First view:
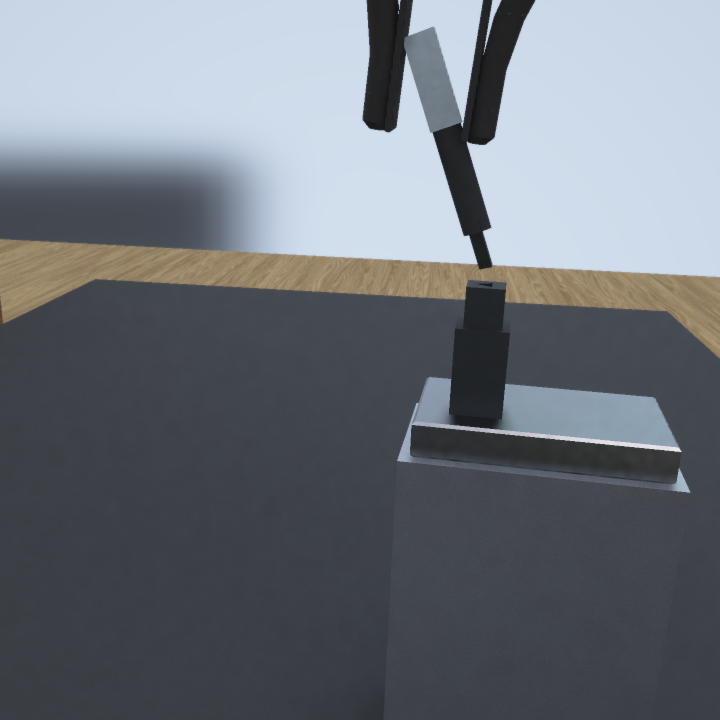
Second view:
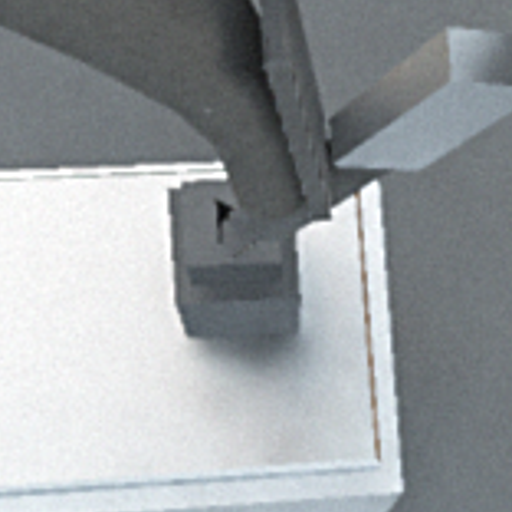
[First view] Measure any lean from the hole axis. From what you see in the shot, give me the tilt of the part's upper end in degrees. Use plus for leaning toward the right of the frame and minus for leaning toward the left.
-21°

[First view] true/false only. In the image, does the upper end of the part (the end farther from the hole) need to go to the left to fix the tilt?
false

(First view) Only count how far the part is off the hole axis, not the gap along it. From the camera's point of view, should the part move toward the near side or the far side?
Toward the near side.

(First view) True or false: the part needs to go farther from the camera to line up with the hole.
False
